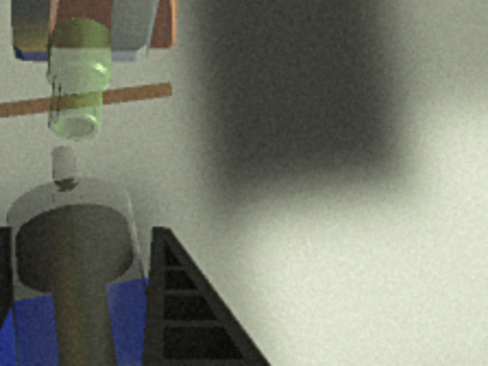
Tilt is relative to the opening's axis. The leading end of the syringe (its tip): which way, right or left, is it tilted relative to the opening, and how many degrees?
Left, 10°
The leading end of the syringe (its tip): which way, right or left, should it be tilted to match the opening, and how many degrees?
Right, 10°
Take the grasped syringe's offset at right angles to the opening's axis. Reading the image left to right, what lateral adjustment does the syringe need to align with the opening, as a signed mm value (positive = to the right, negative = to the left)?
+2 mm
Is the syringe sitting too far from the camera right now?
No
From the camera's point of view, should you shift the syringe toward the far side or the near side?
The far side
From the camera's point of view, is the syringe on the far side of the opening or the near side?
The near side
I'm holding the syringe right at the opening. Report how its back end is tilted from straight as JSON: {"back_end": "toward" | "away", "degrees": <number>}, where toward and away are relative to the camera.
{"back_end": "toward", "degrees": 6}
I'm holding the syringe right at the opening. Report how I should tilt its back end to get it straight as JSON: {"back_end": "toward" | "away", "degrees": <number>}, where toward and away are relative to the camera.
{"back_end": "away", "degrees": 6}
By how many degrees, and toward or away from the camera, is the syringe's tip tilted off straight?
6 degrees, away from the camera.
